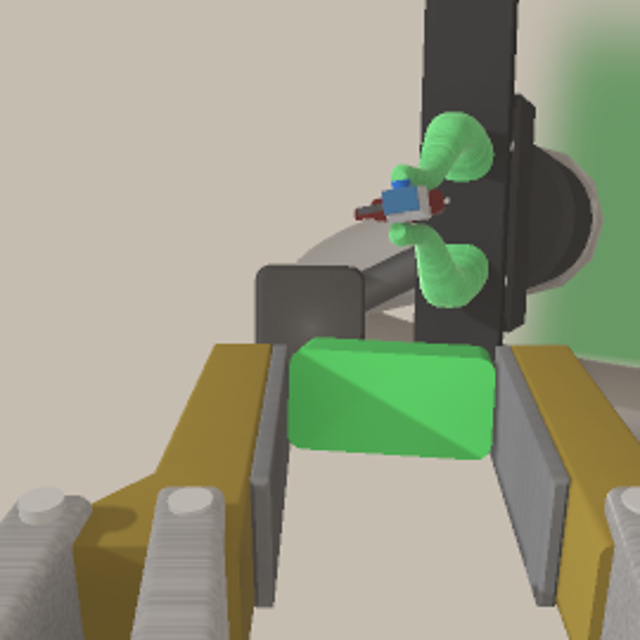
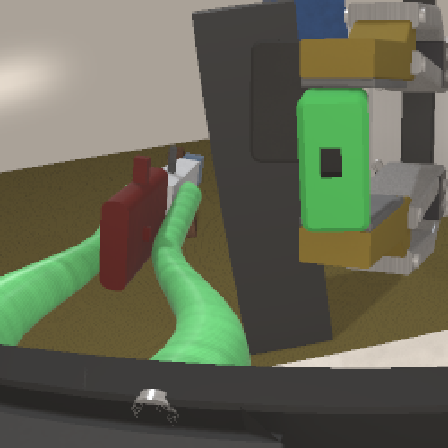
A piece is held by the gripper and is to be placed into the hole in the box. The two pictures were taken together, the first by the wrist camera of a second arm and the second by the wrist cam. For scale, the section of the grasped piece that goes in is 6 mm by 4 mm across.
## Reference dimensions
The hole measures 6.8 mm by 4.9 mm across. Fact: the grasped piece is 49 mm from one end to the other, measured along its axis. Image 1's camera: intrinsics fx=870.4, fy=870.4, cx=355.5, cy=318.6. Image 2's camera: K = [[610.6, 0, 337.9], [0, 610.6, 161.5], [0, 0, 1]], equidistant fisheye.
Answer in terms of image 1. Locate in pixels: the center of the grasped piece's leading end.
(400, 200)
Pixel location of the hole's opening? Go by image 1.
(389, 382)
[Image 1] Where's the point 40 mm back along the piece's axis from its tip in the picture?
(409, 207)
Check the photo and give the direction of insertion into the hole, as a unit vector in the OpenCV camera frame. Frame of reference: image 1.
[-0.10, 0.10, -0.99]
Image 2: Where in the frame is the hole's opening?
(330, 162)
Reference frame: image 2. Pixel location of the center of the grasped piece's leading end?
(194, 167)
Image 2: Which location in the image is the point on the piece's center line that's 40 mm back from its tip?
(133, 227)
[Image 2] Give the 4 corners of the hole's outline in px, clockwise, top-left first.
(319, 147), (341, 147), (342, 177), (320, 178)
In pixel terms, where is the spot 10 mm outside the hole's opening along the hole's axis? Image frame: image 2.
(328, 174)
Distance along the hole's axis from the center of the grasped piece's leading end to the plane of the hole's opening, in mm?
0.2 mm
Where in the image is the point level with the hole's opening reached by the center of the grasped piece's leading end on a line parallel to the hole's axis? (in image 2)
(194, 166)
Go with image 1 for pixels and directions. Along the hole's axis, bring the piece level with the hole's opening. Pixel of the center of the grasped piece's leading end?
(400, 200)
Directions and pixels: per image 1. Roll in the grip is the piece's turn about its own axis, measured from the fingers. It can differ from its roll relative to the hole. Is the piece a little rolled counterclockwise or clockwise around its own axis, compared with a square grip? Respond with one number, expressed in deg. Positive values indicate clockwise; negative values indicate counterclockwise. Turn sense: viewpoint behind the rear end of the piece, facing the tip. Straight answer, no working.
10
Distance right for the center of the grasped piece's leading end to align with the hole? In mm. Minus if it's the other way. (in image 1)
-1.7
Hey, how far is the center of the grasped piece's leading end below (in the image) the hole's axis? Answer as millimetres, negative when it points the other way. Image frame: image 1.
-30.7
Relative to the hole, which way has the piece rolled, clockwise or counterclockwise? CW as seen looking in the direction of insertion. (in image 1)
Clockwise
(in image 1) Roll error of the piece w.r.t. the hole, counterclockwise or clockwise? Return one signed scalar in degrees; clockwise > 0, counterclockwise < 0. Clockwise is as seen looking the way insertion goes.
11
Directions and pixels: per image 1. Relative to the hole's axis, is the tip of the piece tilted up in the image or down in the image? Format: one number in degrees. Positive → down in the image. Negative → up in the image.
0
